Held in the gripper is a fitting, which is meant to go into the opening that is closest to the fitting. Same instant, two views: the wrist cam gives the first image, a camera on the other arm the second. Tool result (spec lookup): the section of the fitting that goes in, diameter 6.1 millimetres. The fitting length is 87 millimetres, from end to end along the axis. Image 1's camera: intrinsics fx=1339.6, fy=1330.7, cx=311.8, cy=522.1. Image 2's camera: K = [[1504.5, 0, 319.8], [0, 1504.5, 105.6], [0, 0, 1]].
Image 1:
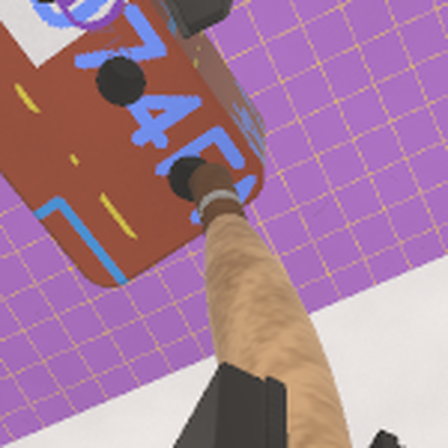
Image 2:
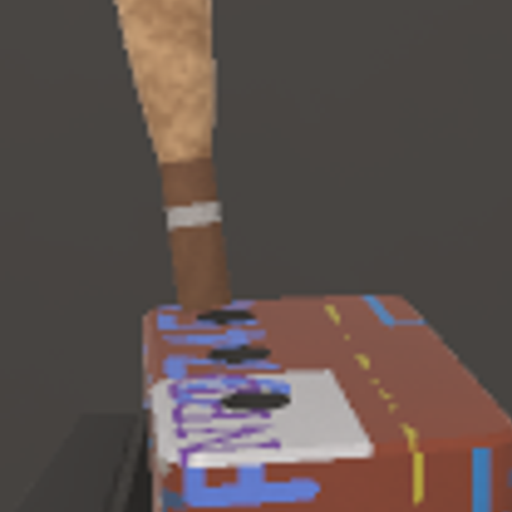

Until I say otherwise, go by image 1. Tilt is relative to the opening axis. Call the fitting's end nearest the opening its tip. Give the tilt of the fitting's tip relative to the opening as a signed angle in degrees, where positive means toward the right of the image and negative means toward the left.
-11°
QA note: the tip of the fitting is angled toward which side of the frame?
Left
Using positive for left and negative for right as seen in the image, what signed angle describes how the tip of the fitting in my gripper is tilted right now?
11°
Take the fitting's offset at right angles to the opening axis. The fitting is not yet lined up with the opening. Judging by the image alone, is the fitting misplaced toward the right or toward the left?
Toward the right
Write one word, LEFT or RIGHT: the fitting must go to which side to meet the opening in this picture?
LEFT
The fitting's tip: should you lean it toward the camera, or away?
away
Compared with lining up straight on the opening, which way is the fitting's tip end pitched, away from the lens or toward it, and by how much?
Toward the lens, 3°
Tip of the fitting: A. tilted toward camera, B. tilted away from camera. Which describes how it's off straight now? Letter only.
A
